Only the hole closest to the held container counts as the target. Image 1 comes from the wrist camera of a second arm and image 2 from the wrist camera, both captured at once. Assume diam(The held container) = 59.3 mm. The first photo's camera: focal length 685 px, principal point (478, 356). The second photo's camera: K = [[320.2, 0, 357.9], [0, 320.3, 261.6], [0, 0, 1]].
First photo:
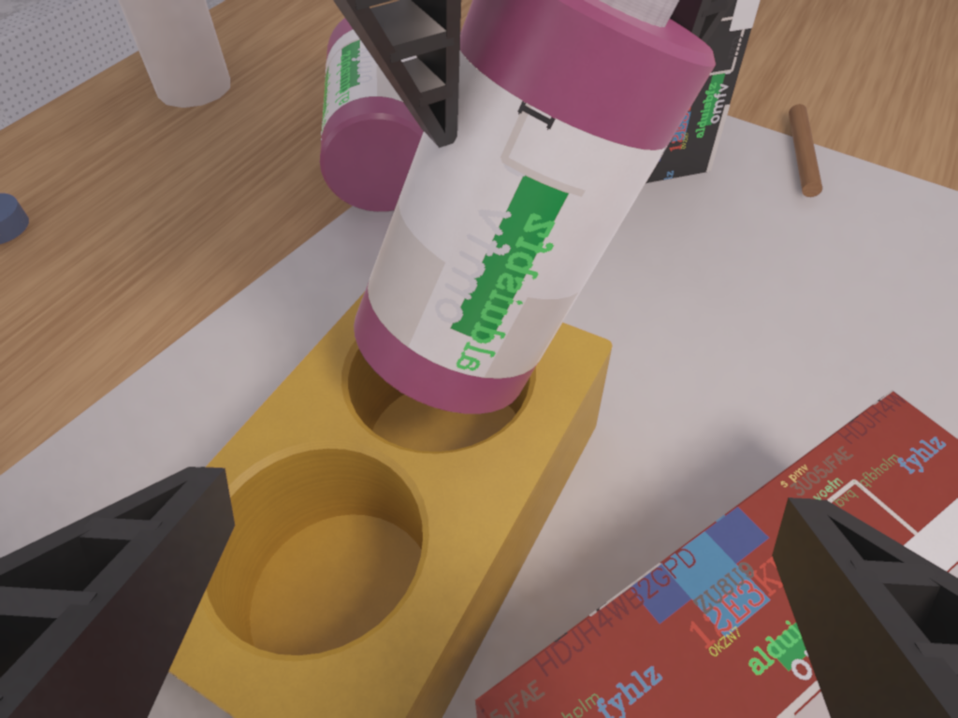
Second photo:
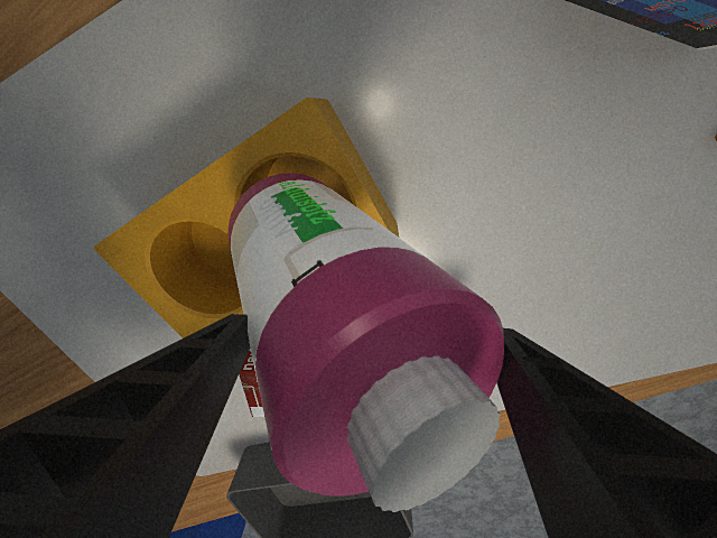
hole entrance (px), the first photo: (438, 369)
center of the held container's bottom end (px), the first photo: (439, 352)
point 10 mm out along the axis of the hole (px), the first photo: (436, 351)
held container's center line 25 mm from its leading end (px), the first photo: (467, 293)
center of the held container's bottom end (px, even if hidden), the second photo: (289, 231)
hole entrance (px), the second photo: (295, 217)
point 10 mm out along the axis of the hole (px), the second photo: (291, 223)
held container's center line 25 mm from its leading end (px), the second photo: (302, 250)
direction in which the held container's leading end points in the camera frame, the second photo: [-0.40, -0.43, 0.81]
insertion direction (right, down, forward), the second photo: [0.06, -0.44, 0.89]
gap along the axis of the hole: 12.7 mm
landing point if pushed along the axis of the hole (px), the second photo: (295, 222)
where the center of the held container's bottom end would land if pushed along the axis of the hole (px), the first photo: (442, 375)

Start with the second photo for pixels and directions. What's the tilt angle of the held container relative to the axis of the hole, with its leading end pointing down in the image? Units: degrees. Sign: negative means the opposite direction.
-1

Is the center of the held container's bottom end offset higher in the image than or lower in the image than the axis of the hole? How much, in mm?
2.9 mm lower

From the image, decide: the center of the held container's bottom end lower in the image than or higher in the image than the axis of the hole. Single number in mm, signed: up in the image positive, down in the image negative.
-2.9

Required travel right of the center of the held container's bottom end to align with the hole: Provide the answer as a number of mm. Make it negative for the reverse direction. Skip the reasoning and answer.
0.3
